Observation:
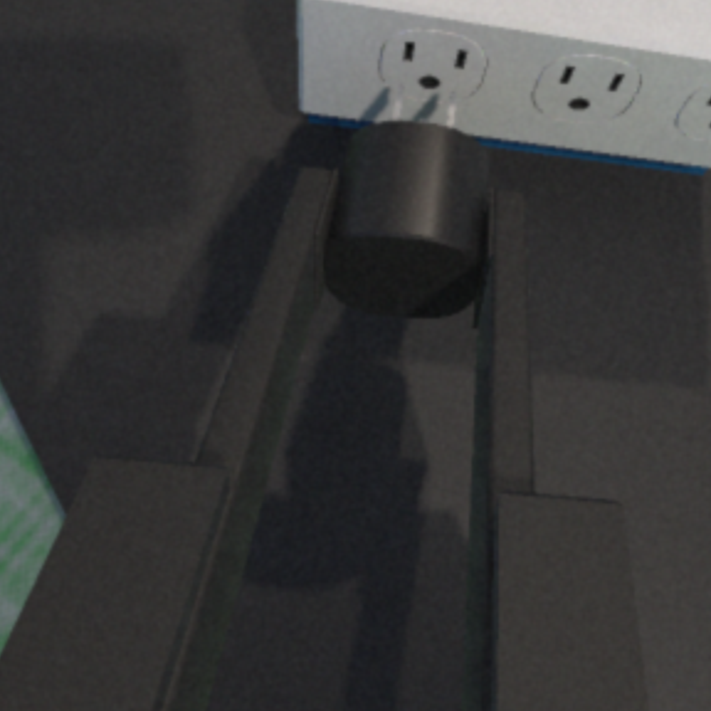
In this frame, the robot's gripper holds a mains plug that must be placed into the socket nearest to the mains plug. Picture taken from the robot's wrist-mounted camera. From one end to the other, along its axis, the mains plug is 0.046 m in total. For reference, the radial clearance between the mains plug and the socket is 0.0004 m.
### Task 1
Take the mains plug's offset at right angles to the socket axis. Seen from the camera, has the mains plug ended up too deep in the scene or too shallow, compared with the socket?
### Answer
Too deep
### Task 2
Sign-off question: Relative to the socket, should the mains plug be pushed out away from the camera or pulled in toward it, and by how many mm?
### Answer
In toward the camera, 8.1 mm
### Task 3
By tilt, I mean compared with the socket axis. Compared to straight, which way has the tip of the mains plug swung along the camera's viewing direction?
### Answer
Away from the camera
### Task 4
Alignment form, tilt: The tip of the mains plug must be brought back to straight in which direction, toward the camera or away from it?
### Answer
The tip must be brought back 4.7° toward the camera.
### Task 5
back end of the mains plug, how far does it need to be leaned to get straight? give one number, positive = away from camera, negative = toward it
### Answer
+4.7°
